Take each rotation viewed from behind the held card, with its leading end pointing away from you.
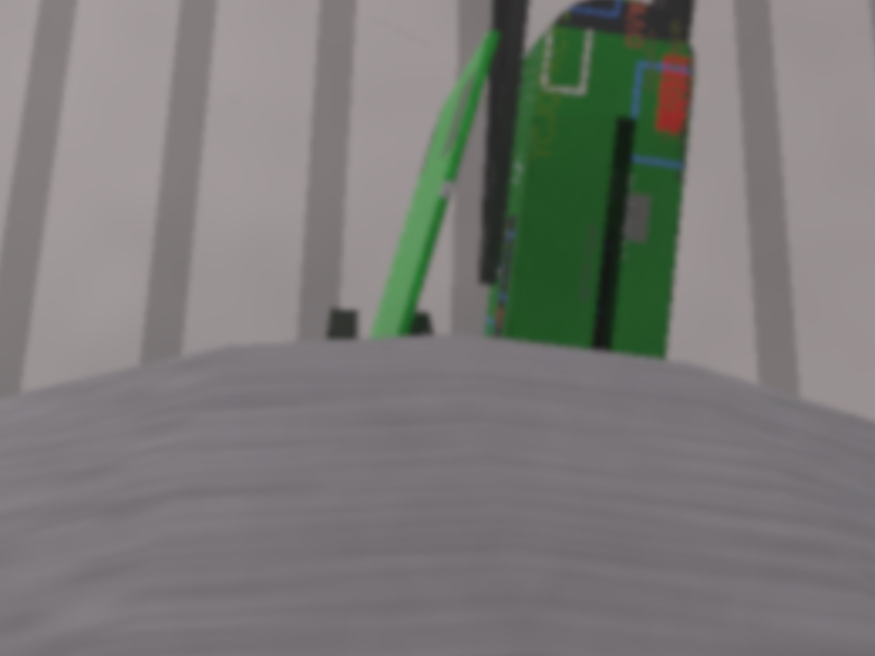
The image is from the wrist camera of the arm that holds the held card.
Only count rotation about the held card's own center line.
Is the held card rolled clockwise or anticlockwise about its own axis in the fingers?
clockwise
